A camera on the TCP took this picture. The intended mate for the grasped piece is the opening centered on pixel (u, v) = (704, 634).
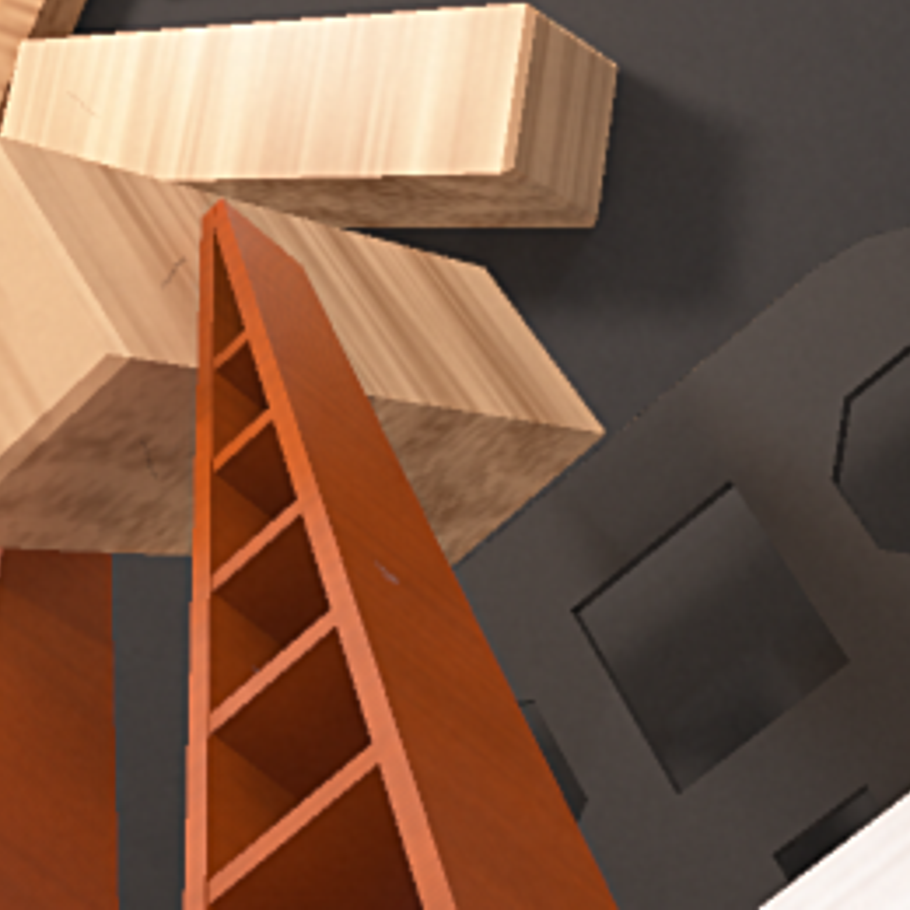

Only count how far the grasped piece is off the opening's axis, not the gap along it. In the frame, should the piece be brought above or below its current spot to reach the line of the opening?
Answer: Below
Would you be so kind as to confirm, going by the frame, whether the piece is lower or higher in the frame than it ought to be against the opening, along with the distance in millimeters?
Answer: Higher, 11 mm
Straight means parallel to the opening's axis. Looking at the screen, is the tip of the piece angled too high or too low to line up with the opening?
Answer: Too high
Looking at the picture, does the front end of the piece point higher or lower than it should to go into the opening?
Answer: higher
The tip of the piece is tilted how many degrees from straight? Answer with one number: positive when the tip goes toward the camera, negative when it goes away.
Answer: -10°
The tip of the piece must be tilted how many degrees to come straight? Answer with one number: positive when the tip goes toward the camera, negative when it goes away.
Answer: +10°
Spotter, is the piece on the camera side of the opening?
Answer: No
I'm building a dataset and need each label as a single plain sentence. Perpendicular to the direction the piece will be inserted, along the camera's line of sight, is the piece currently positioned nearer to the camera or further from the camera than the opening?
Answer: It is positioned further from the camera.
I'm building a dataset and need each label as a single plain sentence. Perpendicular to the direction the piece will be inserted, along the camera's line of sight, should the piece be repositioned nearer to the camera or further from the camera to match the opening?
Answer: It should be repositioned nearer to the camera.
